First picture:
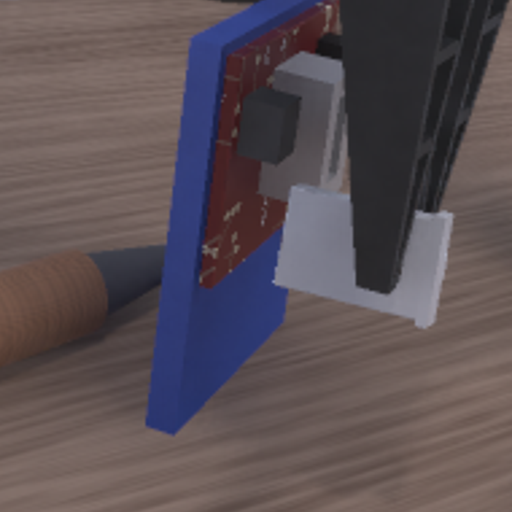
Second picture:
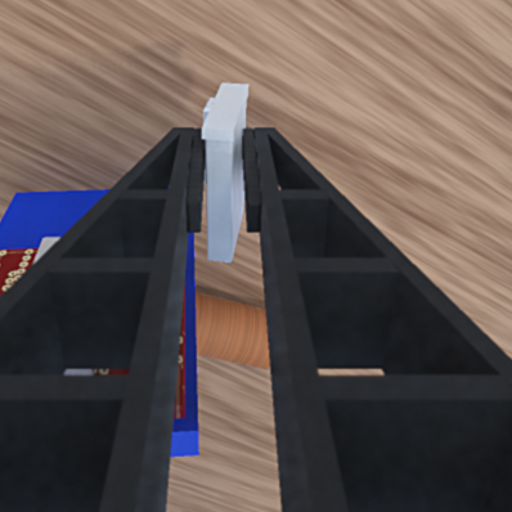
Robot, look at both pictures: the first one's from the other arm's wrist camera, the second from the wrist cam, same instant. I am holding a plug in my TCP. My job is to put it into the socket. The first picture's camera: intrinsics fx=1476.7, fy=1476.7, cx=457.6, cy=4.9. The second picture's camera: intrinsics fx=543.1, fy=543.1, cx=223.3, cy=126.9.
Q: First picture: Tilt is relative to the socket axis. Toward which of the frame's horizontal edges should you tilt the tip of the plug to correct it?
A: Toward the top edge

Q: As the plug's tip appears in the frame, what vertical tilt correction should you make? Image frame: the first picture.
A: Tip tilted up

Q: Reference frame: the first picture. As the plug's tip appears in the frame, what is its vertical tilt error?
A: Tip tilted down

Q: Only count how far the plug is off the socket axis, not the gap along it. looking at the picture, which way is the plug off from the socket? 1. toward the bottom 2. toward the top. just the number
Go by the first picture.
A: 1

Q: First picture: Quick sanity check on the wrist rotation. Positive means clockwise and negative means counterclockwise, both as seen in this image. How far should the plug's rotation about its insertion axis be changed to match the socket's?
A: -13°

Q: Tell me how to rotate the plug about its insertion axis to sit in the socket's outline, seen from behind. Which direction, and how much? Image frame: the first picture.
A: Counterclockwise, 13 degrees

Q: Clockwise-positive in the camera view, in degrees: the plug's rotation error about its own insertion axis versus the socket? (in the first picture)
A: 13°

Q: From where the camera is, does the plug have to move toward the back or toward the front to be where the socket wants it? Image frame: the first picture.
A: back

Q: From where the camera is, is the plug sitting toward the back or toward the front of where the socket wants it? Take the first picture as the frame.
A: front

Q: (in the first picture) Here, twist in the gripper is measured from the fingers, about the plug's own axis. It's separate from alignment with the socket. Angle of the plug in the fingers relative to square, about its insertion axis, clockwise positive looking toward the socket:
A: +9°
